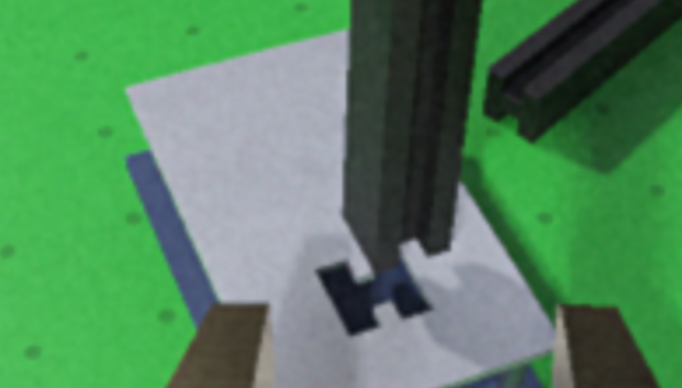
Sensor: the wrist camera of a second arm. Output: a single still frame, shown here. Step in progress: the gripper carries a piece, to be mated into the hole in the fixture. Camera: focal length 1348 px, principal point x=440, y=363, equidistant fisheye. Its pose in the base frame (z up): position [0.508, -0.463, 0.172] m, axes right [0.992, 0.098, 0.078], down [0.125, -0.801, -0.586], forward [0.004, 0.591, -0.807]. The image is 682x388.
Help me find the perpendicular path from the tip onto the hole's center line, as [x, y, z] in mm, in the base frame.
[-2.6, -4.9, 0.0]
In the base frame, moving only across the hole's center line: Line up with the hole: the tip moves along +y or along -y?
-y
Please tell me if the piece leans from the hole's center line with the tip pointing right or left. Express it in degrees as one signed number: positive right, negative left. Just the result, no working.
-0.1
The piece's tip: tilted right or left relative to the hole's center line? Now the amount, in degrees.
0.1° left
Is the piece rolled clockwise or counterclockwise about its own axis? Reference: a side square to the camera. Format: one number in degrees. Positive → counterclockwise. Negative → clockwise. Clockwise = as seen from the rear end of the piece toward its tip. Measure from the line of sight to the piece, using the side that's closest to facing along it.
27.5
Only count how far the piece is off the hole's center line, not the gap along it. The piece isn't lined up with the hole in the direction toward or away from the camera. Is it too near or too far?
Too far
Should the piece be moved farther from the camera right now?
No
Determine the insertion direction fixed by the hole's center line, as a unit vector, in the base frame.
[0.00, 0.00, -1.00]
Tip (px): x=395, y=234
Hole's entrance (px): x=374, y=289
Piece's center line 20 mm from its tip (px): x=402, y=151
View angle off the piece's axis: 41.6°
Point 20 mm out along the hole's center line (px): x=379, y=211
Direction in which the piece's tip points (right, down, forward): [-0.08, 0.59, 0.81]
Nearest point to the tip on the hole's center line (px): x=376, y=254
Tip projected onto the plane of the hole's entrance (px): x=392, y=269
